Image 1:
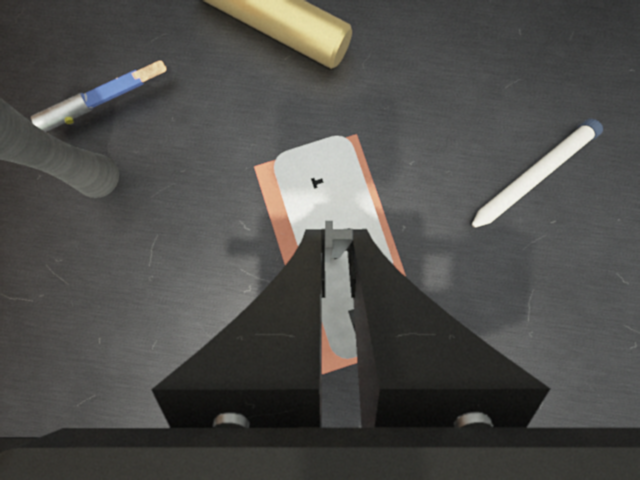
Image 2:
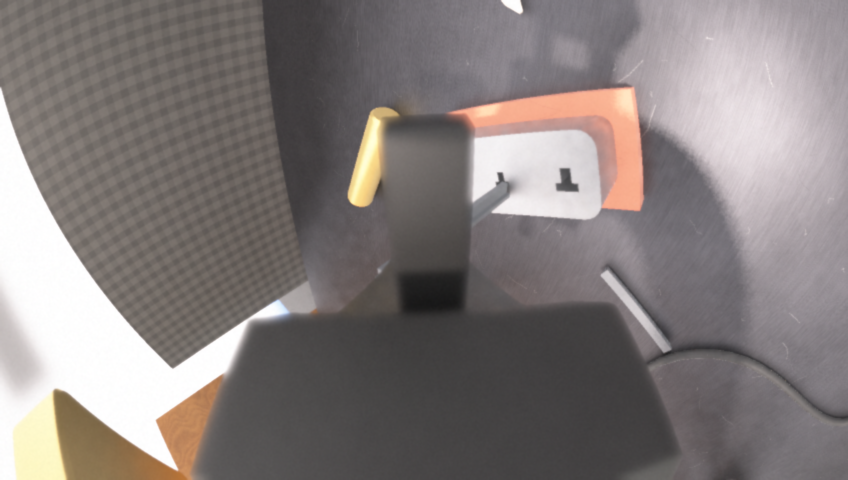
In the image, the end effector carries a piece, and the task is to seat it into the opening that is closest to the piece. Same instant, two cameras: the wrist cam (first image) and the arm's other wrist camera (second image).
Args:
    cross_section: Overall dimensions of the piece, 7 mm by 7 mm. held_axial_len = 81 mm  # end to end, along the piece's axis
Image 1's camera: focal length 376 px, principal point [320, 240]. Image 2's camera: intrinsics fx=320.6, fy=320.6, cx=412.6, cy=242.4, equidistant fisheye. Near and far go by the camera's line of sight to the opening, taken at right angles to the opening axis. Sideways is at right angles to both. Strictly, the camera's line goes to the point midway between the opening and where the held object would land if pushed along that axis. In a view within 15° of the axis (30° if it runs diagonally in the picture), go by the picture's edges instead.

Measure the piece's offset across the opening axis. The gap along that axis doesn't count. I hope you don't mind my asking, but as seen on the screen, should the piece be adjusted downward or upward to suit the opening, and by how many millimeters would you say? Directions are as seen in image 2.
Upward, 4.5 mm
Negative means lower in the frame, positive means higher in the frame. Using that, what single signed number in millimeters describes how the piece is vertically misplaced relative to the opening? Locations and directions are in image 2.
-4.5 mm
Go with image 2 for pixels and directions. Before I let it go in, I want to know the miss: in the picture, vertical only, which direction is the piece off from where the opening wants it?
Down
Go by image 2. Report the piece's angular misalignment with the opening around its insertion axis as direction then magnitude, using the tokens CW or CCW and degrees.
CW 18
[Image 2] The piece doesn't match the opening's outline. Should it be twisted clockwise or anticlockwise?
anticlockwise
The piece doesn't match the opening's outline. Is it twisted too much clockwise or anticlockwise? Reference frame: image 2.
clockwise
